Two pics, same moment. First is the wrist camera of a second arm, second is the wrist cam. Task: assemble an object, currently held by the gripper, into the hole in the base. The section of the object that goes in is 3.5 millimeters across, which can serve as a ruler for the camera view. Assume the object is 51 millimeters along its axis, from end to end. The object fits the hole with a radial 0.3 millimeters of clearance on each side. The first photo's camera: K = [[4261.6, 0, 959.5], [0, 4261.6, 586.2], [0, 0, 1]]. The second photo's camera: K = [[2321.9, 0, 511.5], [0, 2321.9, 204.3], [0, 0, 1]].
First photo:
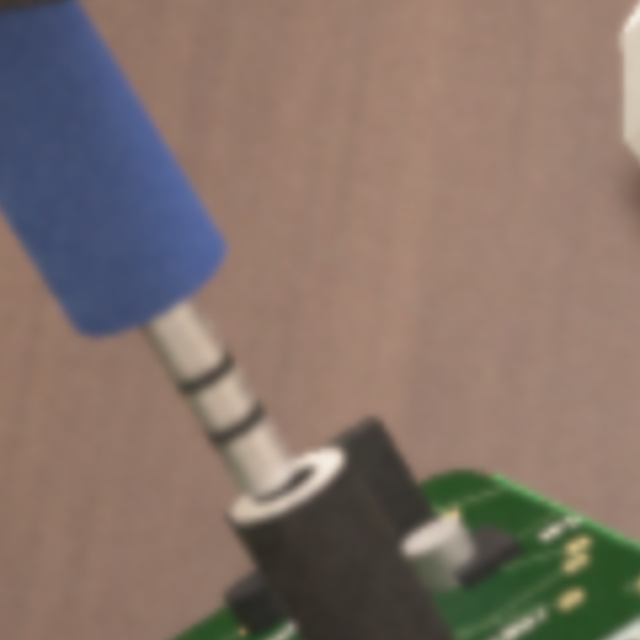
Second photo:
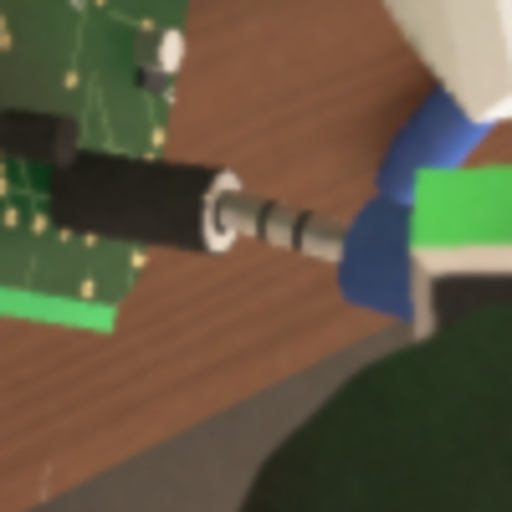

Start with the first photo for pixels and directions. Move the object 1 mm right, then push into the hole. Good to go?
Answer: No. Swing the object's tail end 8 degrees away from the camera, pivoting on its tip. Then make that move, and push it straight in.
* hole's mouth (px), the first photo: (286, 485)
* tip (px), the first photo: (273, 484)
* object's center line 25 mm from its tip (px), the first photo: (46, 118)
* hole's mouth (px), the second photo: (223, 211)
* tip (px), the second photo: (224, 206)
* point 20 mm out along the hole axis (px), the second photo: (438, 242)
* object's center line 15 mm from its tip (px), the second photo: (376, 252)
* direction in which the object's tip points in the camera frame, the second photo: [-0.89, -0.26, 0.37]
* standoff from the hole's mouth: 0 mm
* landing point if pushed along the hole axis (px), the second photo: (221, 205)
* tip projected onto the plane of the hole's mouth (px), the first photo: (276, 489)
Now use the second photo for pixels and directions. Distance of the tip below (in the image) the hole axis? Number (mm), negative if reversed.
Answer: -1
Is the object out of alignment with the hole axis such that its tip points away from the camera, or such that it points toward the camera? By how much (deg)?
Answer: away, 3 degrees
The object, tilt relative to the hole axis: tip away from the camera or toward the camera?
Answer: away
